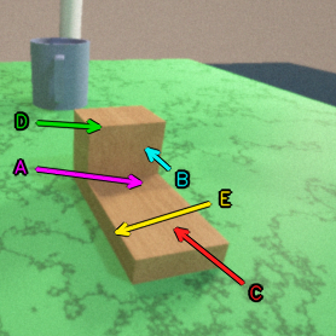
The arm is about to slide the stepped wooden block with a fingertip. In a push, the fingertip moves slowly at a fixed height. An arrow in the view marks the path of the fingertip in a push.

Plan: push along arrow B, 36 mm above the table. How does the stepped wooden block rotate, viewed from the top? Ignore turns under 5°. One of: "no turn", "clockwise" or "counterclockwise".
counterclockwise
